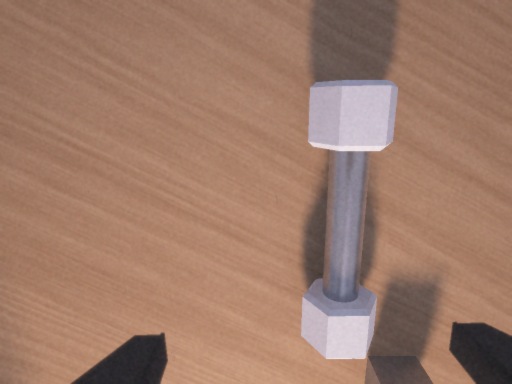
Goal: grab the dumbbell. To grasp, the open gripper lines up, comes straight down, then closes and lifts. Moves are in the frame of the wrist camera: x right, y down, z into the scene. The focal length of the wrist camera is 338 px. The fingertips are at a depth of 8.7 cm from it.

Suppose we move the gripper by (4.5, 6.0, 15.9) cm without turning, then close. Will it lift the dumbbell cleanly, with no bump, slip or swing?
No

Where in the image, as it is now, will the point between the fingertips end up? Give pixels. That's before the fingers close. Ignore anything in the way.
(336, 327)
